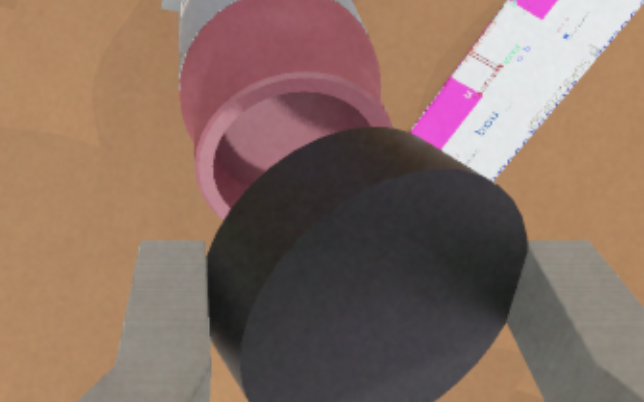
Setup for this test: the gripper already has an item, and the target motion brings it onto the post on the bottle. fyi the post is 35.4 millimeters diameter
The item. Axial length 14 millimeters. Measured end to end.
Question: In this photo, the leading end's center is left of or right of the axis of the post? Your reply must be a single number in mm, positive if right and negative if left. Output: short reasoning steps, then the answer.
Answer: Leading end at (335, 264), post at (294, 165)
Gap along the axis ≈ 29.3 mm
Pushed straight on, it lands at (306, 152)
Its miss has a component of 14.7 px right
Scale that way ≈ 5.8 px/mm
Offset = 14.7 / 5.8 = 2.5 mm
So: 2.5
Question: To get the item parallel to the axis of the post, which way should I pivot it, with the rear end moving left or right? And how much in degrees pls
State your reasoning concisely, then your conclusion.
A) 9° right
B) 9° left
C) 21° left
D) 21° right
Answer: Leading end at (335, 264)
10 mm back along its center line: (373, 303)
If it were straight, that would be at (347, 314)
The difference has a component of 28.1 px right
At about 7.73 px/mm, that's 28.1 / 7.73 = 3.6 mm
Its rear end leans asin(3.6 / 10) = 21° that way, so its leading end points left
So: C
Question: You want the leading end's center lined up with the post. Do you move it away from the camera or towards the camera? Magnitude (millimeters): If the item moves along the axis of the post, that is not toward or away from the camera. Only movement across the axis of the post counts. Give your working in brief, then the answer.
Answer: Leading end at (335, 264), post at (294, 165)
Gap along the axis ≈ 29.3 mm
Pushed straight on, it lands at (306, 152)
Its miss has a component of 9.8 px towards the camera
Scale that way ≈ 4.69 px/mm
Offset = 9.8 / 4.69 = 2.1 mm
So: away, 2.1 mm
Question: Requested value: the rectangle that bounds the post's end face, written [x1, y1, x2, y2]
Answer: [199, 77, 392, 239]
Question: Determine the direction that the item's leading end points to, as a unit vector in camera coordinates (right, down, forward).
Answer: [-0.34, -0.50, 0.80]
